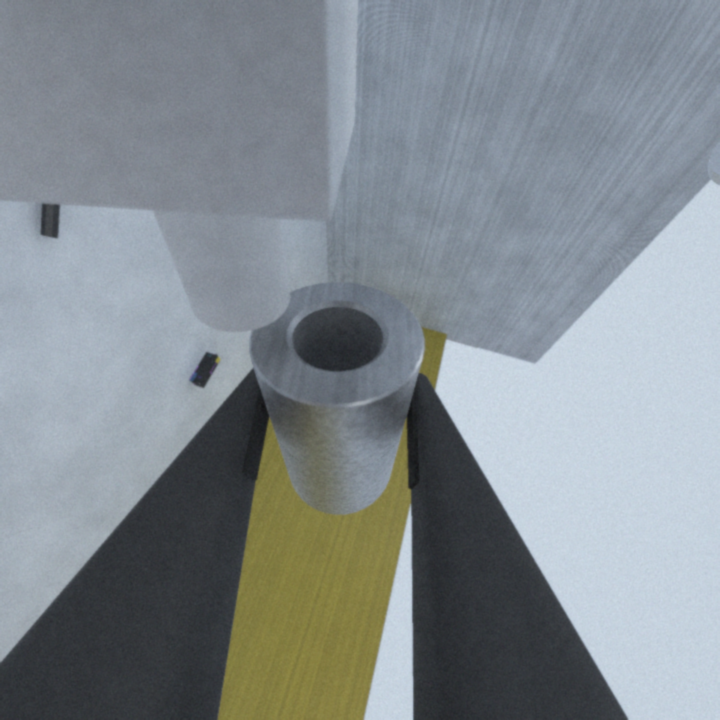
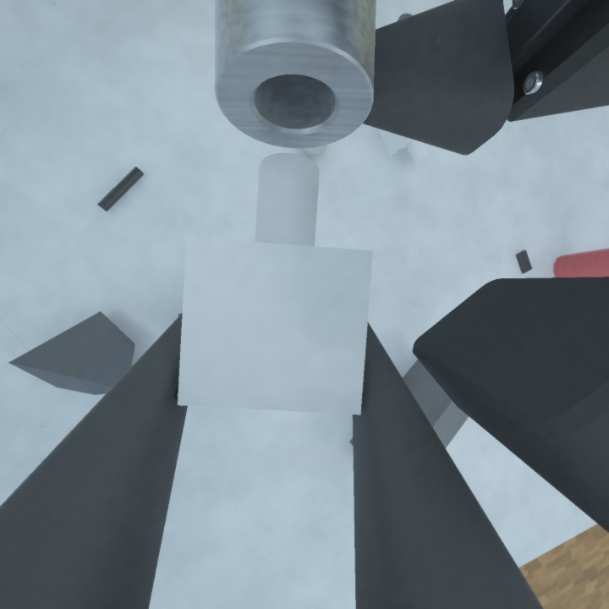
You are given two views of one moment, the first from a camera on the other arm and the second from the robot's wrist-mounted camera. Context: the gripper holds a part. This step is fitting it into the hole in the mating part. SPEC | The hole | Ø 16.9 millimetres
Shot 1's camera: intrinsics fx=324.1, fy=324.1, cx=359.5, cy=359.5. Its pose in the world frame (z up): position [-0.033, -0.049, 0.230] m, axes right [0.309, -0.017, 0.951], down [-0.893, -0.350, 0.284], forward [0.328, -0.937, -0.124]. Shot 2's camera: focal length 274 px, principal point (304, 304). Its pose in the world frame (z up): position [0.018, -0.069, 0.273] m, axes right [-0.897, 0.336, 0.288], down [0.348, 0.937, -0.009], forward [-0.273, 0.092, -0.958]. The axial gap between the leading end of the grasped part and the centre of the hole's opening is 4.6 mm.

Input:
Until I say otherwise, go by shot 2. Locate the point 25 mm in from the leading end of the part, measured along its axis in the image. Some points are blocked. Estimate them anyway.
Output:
(283, 260)

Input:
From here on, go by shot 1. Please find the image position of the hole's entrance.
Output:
(337, 332)

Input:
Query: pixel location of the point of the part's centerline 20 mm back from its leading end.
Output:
(211, 178)

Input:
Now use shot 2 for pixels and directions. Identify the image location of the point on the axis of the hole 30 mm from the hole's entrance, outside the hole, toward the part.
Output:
(292, 254)

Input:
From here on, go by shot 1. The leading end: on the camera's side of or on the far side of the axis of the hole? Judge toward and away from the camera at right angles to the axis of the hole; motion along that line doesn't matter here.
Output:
Far side

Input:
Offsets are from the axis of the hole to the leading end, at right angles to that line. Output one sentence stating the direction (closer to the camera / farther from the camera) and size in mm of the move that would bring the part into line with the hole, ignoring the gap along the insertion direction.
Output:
Move it 6 mm closer to the camera.

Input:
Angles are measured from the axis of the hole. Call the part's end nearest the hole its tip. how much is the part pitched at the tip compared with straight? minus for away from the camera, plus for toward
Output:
+3°

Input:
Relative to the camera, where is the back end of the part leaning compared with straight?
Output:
Away from the camera

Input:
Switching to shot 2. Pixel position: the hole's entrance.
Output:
(295, 109)

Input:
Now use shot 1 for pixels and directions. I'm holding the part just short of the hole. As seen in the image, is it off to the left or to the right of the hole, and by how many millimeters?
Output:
To the left, 16 mm

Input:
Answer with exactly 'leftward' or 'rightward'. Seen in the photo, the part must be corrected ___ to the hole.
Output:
rightward

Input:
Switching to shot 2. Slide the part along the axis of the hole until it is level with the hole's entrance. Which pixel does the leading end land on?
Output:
(290, 150)

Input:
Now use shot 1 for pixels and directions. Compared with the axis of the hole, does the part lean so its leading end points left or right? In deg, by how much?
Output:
1° left

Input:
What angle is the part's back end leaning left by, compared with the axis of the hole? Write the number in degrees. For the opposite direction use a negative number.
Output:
-1

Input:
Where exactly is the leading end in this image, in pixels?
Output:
(243, 303)

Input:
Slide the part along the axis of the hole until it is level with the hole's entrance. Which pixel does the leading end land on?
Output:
(249, 322)

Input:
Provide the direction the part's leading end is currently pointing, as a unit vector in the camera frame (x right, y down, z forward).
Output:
[-0.05, 0.69, 0.72]

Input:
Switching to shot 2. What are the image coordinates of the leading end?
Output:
(289, 167)

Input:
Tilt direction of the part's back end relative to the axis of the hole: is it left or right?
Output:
Left

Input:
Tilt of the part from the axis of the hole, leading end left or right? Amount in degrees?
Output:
3° right
